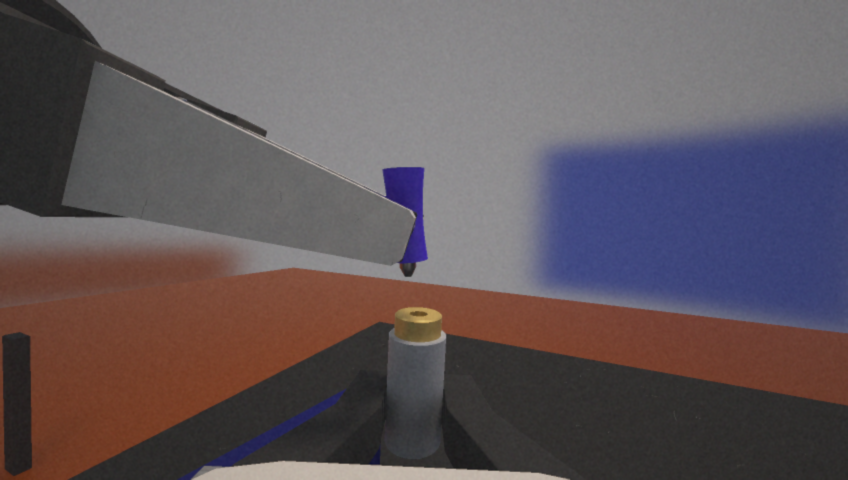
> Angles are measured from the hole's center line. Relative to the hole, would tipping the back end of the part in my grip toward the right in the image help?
Yes

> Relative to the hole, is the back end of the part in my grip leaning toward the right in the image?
No

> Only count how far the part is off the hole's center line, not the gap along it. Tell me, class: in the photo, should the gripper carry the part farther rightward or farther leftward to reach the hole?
It should carry it farther rightward.

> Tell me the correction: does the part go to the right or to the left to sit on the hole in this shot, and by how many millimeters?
To the right, 3.5 millimeters

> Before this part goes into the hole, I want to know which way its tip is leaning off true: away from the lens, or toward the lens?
Away from the lens

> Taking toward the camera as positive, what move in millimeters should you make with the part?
-2.8 mm

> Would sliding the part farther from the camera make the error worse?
No

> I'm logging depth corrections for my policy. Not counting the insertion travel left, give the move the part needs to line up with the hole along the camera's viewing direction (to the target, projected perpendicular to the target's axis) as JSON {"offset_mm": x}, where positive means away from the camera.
{"offset_mm": 2.8}
